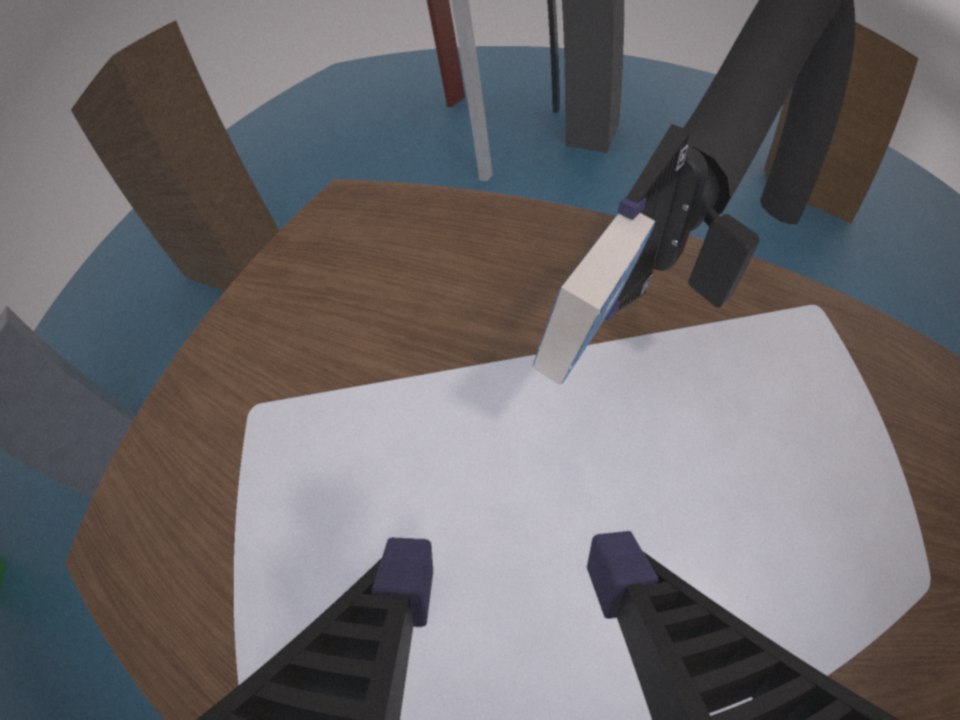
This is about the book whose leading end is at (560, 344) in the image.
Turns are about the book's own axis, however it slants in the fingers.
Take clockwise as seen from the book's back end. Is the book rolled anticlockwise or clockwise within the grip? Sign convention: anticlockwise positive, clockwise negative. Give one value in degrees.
9
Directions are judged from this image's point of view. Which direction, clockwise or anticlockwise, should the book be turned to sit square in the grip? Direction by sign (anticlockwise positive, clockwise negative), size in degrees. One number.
9
